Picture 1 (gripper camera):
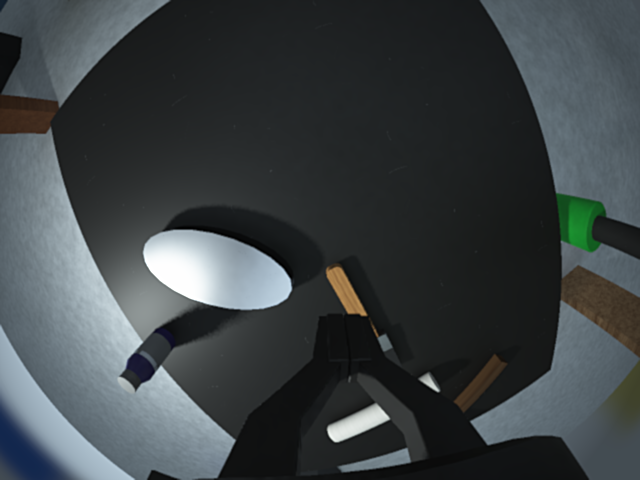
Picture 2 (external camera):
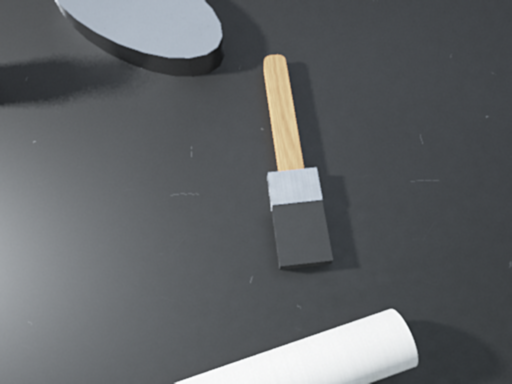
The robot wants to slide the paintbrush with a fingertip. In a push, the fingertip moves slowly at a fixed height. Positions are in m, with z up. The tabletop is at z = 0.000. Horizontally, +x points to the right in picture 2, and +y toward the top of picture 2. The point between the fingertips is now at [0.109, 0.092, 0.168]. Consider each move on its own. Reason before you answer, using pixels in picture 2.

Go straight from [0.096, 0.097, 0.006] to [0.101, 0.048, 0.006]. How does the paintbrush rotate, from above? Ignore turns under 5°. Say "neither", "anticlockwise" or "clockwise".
Center of mass: [290, 168]
Path: [270, 26] to [277, 70]
Looking along the push, its line passes 0.002 m left of the center of mass.
That leaves almost no lever to turn it.
Answer: neither

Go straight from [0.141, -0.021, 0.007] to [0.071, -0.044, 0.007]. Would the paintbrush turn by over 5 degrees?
Center of mass: [290, 168]
Path: [329, 140] to [241, 167]
Looking along the push, its line passes 0.012 m right of the center of mass.
Pushing on the right turns it counterclockwise.
Answer: Yes
